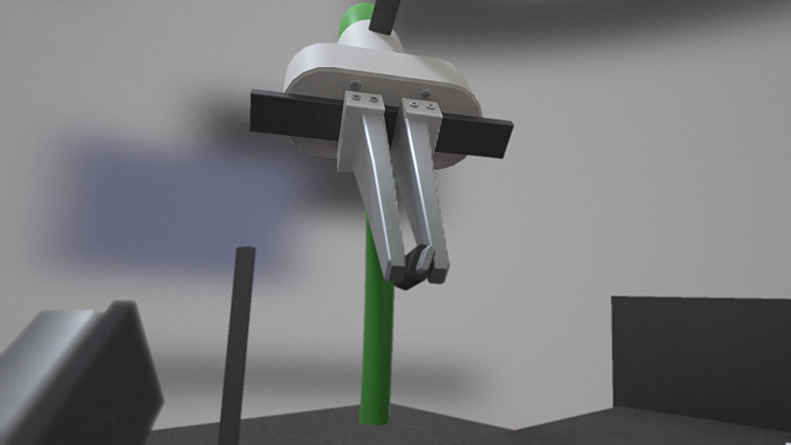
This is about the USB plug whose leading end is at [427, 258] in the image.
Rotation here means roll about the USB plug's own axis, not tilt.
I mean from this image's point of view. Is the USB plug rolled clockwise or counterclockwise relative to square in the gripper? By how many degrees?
18.6° clockwise

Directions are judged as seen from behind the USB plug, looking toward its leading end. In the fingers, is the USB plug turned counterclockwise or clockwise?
Counterclockwise

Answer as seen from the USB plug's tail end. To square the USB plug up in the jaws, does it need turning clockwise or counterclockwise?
Clockwise

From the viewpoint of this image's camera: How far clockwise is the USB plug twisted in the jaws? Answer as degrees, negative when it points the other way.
18.6
